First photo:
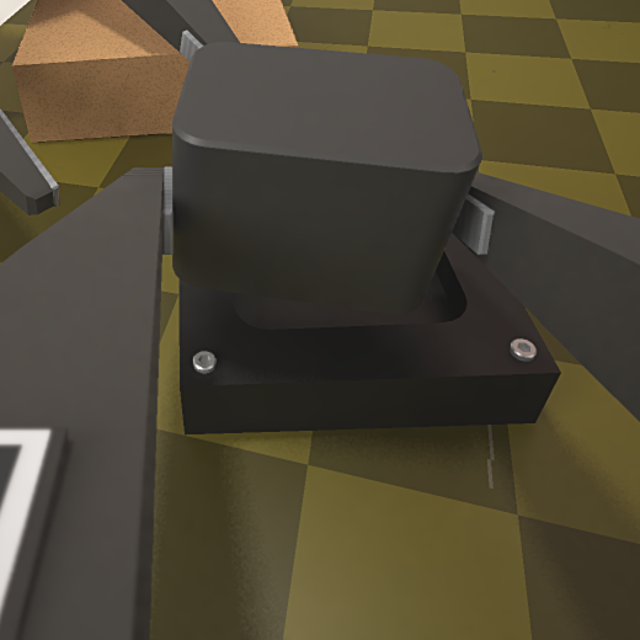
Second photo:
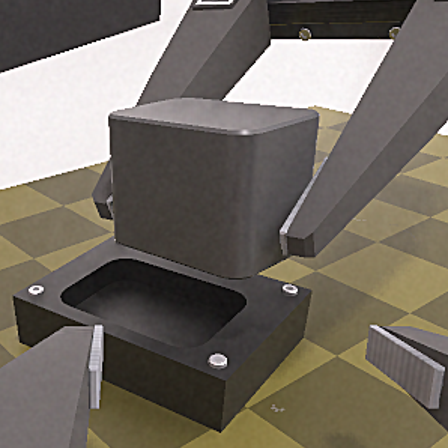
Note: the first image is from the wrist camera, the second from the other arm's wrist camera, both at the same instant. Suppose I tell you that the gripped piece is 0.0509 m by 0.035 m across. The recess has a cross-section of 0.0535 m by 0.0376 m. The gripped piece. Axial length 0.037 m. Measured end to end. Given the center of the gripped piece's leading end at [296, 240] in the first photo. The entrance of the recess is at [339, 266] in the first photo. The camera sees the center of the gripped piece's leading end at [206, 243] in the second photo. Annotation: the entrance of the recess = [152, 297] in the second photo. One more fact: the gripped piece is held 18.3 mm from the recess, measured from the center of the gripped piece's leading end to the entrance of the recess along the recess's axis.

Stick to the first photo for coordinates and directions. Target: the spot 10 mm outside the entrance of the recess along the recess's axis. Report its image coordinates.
[343, 236]
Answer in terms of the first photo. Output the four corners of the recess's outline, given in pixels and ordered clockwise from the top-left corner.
[226, 222], [425, 212], [477, 321], [236, 331]
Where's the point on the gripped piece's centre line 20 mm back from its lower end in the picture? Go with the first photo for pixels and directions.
[309, 169]
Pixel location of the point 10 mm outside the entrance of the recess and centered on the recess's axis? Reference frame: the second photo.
[152, 269]
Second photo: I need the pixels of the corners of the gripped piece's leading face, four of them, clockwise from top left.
[109, 240], [181, 214], [309, 247], [238, 283]
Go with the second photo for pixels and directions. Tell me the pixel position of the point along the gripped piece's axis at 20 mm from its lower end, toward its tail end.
[207, 176]
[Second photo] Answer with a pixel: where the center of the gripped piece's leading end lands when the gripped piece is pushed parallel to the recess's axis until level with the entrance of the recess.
[202, 296]
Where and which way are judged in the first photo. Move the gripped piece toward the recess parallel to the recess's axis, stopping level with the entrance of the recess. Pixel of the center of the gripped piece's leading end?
[292, 297]
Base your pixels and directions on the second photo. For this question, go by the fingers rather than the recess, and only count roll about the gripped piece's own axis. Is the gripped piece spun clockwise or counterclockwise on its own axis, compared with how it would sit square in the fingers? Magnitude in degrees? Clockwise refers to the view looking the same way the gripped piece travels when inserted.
10 deg clockwise
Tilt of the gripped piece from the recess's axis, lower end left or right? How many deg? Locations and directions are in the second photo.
2 deg right
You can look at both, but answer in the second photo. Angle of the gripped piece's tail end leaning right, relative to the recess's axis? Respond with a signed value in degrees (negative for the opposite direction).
-2
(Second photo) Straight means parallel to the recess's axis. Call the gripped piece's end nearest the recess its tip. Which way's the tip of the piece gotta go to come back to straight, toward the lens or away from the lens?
Away
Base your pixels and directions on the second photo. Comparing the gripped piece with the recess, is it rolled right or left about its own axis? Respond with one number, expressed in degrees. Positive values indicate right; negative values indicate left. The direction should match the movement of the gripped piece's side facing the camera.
-10
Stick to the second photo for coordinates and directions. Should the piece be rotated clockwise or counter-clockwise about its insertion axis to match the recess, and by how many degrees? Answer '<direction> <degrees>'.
counter-clockwise 10
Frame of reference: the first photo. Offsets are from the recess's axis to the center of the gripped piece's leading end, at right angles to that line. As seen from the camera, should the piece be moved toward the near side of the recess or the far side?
far
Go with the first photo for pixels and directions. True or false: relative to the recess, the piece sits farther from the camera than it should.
False
